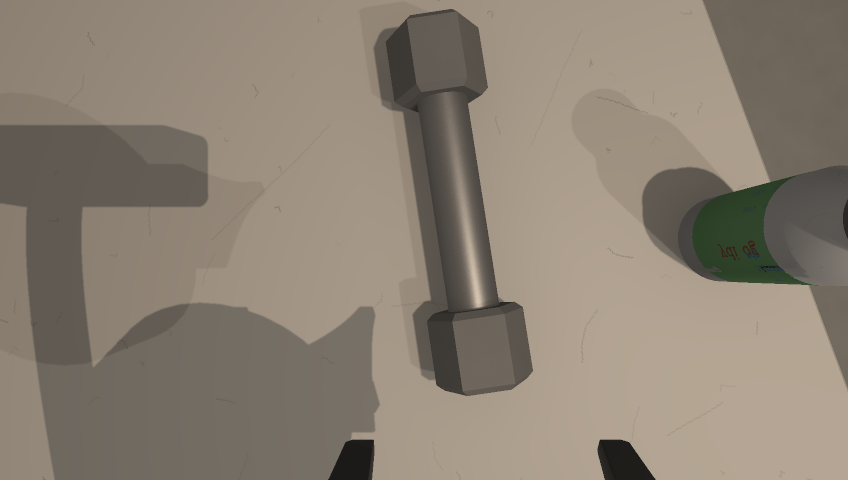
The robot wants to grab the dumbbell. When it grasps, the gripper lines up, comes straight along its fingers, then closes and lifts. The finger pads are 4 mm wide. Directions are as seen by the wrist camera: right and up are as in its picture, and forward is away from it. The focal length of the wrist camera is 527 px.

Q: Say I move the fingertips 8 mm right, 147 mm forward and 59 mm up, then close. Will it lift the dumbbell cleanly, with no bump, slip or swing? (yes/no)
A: yes

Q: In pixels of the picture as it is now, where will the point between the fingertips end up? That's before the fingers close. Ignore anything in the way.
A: (467, 200)

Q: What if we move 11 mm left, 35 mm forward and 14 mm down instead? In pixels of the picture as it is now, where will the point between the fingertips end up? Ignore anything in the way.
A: (426, 445)

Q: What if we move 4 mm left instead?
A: (467, 444)

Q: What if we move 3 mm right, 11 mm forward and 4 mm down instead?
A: (495, 443)

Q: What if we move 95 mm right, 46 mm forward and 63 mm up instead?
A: (800, 162)

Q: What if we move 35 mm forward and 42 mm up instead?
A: (470, 232)

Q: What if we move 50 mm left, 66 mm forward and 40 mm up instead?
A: (307, 242)
